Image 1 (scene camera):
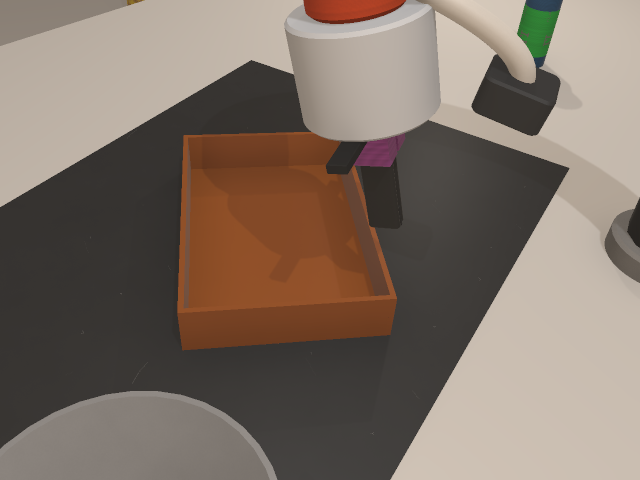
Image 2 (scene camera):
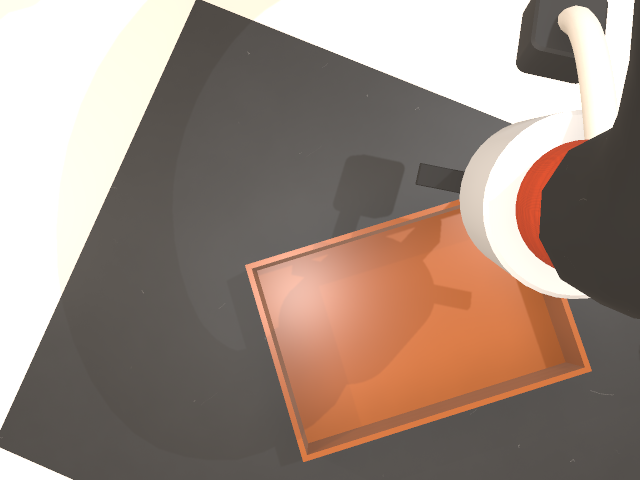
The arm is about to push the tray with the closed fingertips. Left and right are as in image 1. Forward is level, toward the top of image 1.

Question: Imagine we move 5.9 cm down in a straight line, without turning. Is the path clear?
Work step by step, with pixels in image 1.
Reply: Path of the gripper's tip: (386, 223) to (376, 284)
Height above the table: 7.7 cm to 1.8 cm
After 4.0 cm, a finger hits the tray at (379, 260).
Answer: No
